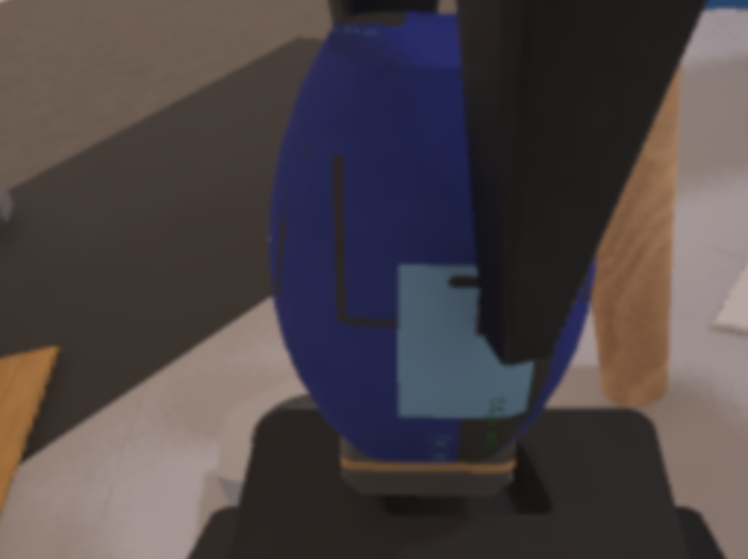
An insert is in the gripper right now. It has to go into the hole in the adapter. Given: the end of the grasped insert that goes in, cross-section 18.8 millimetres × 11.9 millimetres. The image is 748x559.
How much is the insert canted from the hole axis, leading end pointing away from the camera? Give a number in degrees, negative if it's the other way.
-3
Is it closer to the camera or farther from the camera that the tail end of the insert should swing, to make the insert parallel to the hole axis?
closer
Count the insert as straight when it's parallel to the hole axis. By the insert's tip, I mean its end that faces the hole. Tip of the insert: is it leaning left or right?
Left.
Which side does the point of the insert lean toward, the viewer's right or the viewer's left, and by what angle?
The viewer's left, 2°
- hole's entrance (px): [467, 471]
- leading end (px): [426, 464]
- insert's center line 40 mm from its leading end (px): [436, 131]
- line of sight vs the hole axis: 44°
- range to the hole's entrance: 10.6 cm
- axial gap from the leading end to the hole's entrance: 2 mm
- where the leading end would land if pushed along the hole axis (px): [427, 473]
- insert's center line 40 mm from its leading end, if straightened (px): [416, 141]
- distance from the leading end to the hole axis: 5 mm
